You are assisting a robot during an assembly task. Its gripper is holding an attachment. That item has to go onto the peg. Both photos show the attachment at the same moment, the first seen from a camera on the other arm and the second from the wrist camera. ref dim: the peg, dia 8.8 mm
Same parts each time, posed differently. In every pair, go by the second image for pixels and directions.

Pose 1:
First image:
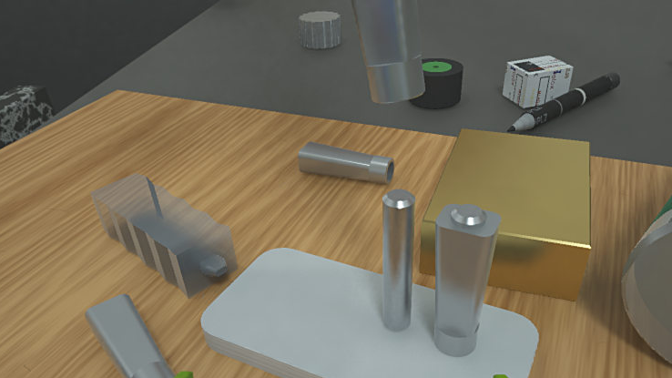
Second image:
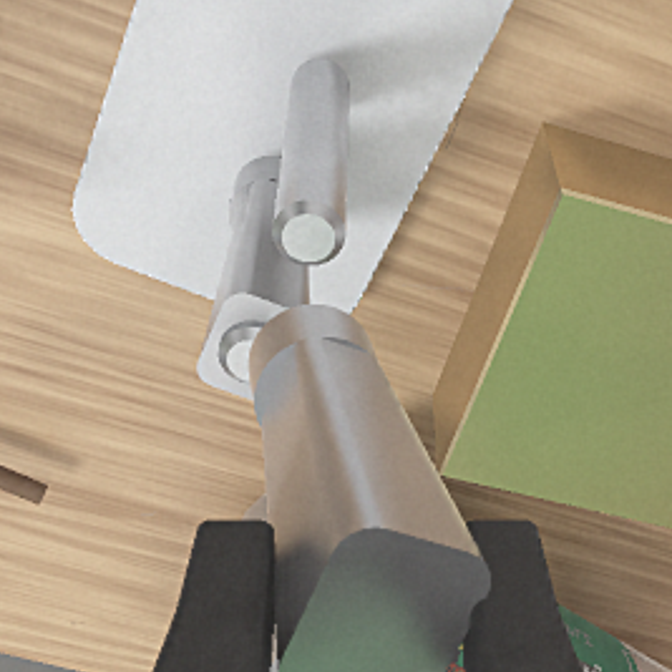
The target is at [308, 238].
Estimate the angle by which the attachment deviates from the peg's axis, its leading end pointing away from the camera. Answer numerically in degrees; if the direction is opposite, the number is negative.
+10
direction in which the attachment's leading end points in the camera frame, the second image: [-0.15, -0.49, 0.86]
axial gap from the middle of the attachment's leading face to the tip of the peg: 26.9 mm

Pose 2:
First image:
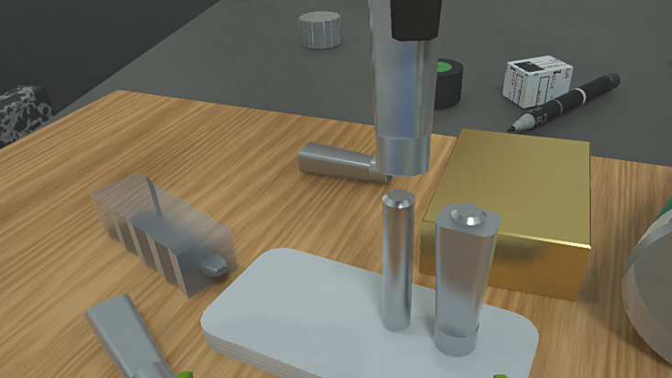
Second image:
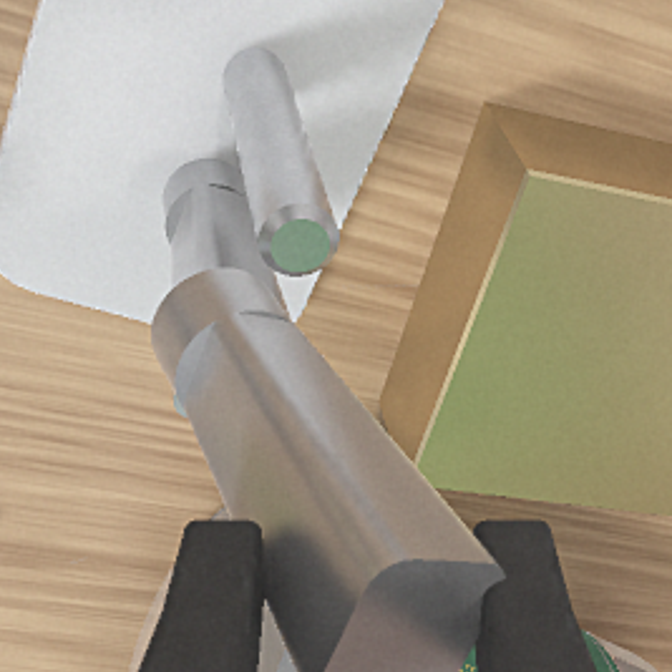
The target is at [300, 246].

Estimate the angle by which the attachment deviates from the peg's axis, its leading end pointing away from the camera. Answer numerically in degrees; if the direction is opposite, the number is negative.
-2
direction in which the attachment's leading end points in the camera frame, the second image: [-0.40, -0.58, 0.71]
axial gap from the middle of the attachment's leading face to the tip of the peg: 13.4 mm

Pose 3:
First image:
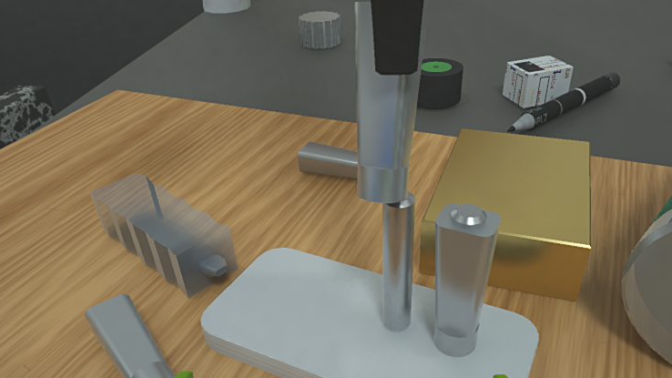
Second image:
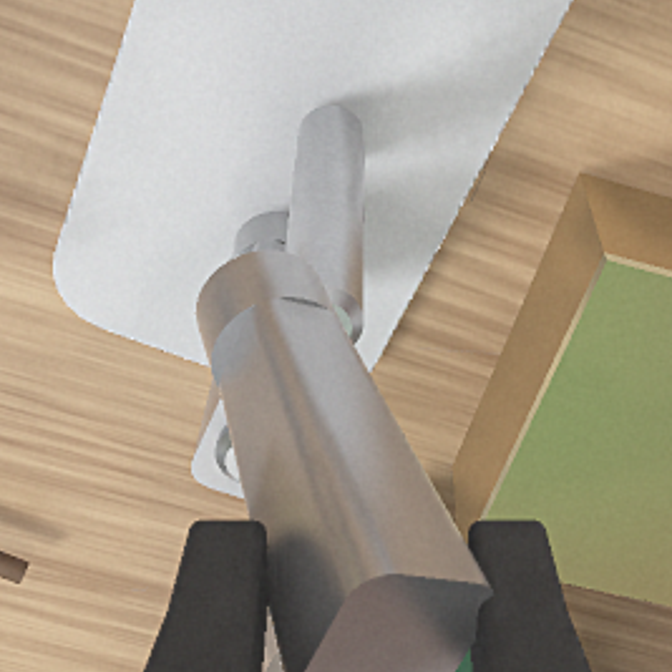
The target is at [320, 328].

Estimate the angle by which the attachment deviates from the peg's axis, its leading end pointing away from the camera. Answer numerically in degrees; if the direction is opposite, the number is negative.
-1
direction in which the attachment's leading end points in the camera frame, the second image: [-0.27, -0.64, 0.72]
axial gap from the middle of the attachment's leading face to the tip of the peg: 3.1 mm
